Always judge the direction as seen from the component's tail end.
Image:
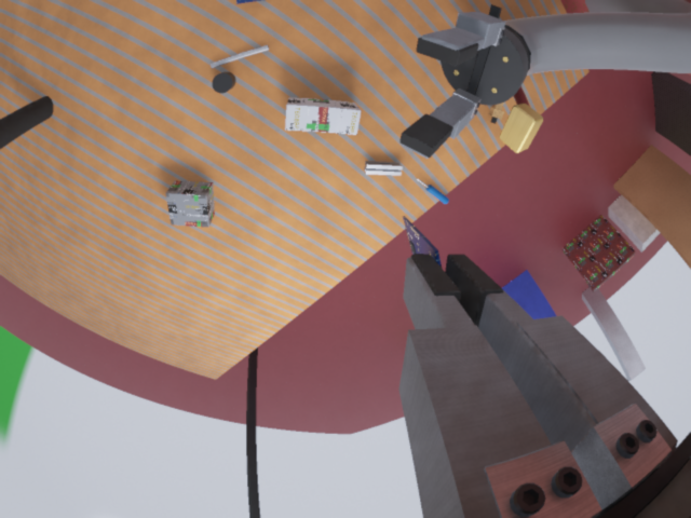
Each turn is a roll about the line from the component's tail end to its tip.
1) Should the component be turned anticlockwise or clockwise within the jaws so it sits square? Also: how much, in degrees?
18.2° clockwise
